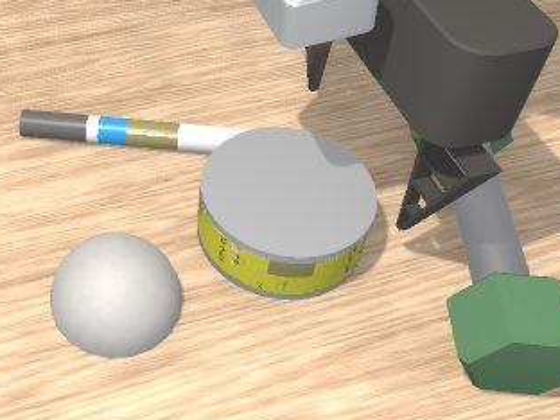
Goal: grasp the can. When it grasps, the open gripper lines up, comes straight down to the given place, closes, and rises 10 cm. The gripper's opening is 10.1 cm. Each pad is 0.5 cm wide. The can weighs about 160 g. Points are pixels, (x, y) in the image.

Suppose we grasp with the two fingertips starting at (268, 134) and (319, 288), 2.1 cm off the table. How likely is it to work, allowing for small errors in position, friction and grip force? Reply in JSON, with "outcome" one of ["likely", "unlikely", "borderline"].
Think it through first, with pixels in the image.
Way in: clear.
The fingers overlap it by 1.4 cm from their tips.
Width at the pads: 8.4 cm
Once gripped, the pads press on it head-on.
Weight: about 160 g
Center of mass: (282, 209), 0.4 cm horizontally from the middle of where it's gripped
The pads can hold that.
Answer: {"outcome": "likely"}
